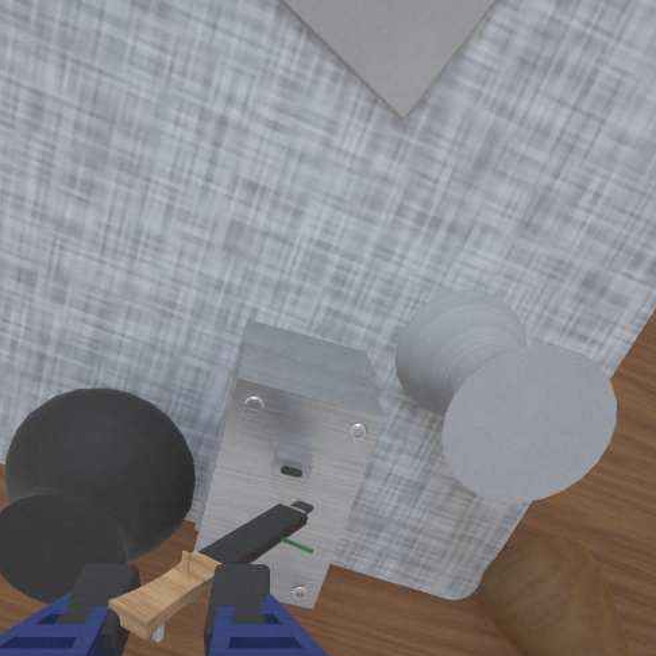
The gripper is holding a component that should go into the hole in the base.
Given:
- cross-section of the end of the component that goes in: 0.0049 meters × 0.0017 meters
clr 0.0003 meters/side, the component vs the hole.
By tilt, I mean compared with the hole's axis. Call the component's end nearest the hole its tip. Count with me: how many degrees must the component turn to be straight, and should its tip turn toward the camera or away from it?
11.2 degrees, toward the camera.
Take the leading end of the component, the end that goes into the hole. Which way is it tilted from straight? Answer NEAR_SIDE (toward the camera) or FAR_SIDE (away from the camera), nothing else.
FAR_SIDE
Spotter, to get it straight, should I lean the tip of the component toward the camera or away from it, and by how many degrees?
Toward the camera, 11.2°
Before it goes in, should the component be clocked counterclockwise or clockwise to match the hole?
clockwise
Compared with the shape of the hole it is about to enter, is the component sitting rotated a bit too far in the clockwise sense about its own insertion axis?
No
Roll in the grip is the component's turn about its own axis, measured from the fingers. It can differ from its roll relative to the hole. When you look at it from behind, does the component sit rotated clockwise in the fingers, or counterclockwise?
clockwise
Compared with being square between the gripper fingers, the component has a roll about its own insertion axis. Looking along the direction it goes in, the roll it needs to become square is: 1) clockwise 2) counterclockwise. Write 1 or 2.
2
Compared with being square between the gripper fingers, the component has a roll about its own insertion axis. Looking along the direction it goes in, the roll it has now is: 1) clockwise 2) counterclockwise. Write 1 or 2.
1
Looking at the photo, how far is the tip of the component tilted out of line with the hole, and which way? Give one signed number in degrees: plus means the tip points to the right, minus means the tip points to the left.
31.1°
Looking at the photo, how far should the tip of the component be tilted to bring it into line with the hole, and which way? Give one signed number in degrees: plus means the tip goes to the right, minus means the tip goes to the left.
-31.1°
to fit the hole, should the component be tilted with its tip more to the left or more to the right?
left
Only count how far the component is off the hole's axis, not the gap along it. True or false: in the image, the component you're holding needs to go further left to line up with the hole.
True
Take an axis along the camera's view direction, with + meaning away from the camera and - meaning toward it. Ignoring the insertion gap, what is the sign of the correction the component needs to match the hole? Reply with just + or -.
-
